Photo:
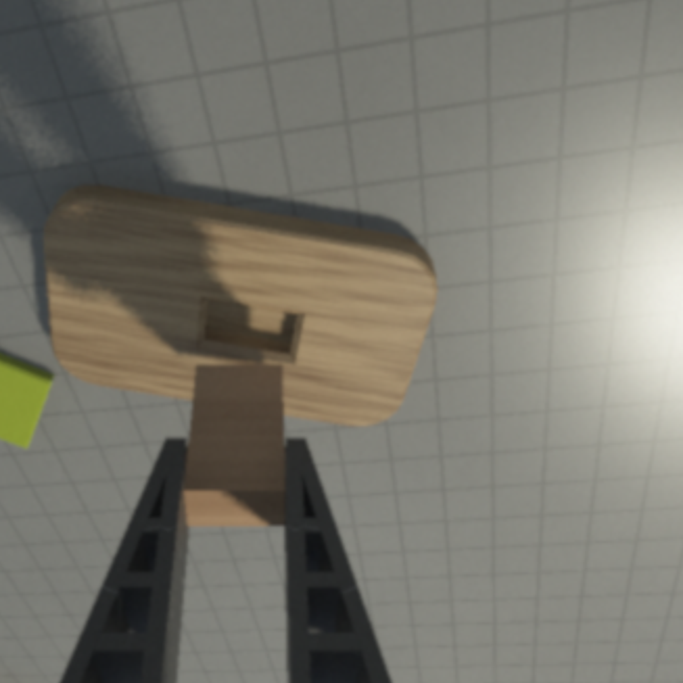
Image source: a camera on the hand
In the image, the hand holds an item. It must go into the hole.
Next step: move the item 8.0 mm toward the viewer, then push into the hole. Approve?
Not yet. Tilt the item's tail end 5.3° to the left, pivoting on its tip. Roll it 7.5° clockwise, as seen from its tail end. Then make that move, and guide it straight in.
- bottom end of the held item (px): x=239, y=382
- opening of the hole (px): x=249, y=331
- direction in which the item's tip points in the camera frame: [0.00, -0.72, 0.70]
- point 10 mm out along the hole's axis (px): x=243, y=360
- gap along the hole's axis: 7.7 mm
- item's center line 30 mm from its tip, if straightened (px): x=221, y=485
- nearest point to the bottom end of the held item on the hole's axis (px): x=245, y=353
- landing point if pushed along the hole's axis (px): x=244, y=360
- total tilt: 5.4°
